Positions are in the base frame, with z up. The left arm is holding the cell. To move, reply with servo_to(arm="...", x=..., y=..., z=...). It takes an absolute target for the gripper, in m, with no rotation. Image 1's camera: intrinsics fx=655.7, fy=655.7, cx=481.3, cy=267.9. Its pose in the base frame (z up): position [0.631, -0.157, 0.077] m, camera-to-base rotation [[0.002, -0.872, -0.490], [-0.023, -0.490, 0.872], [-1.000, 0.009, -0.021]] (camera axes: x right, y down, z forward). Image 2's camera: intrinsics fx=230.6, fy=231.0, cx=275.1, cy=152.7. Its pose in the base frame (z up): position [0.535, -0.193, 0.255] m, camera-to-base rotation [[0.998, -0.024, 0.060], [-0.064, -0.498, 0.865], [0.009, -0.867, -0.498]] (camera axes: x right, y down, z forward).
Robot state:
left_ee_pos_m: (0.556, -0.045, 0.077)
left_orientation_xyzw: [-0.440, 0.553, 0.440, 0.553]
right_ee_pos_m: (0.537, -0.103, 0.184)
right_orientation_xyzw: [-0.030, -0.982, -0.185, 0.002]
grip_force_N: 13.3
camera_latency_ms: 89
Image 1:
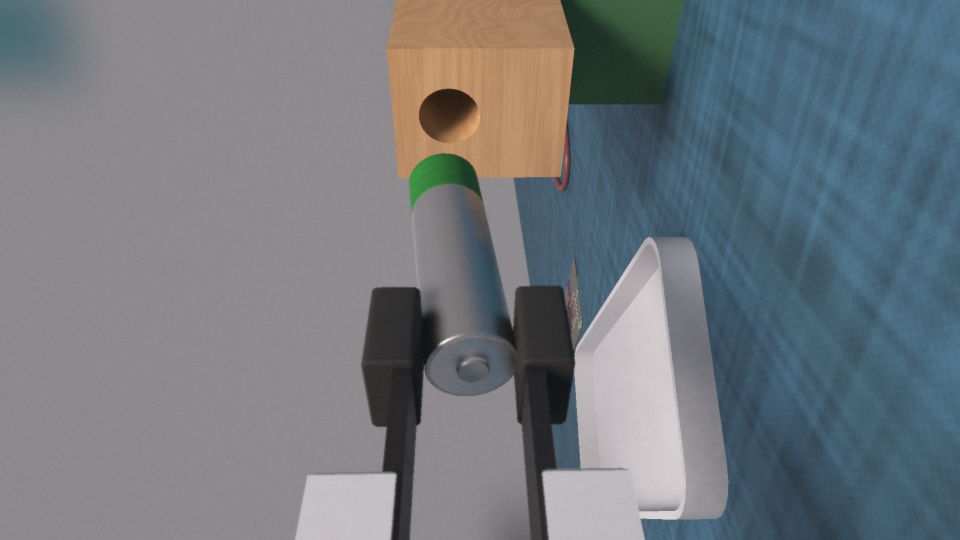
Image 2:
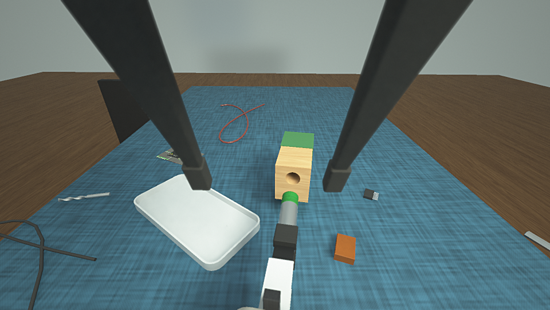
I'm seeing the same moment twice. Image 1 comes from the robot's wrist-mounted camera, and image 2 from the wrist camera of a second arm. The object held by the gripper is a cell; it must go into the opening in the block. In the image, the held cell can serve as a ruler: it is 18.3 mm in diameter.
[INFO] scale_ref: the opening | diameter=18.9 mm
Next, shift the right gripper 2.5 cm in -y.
servo_to(arm="right", x=0.537, y=-0.128, z=0.184)
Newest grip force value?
13.3 N
